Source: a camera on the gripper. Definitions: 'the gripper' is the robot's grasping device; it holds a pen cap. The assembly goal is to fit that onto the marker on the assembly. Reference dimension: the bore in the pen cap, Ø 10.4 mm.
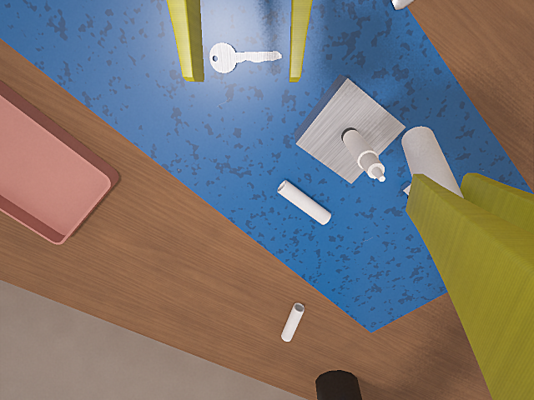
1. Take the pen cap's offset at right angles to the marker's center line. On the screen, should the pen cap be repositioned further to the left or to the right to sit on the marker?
It should be repositioned further to the left.
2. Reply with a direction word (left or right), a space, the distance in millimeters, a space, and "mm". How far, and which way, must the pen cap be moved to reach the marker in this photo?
left 10.9 mm
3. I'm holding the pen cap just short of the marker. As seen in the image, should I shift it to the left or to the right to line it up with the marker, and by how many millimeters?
To the left, 10.9 mm
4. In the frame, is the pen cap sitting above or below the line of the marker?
Above
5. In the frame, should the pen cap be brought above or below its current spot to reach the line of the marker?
Below
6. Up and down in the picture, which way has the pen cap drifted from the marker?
Up
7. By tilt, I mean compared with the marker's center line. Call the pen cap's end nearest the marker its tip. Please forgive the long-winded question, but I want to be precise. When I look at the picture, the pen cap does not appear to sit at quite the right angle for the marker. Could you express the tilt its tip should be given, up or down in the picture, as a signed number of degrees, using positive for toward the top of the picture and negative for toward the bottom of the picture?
-14.7°
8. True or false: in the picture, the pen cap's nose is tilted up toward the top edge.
True
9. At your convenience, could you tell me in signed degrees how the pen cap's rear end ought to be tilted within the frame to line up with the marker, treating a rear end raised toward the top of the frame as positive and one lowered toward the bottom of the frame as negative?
+14.7°
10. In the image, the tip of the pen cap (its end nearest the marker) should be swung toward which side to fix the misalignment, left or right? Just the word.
left
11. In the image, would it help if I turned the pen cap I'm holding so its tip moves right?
No
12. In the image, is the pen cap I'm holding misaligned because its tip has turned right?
Yes
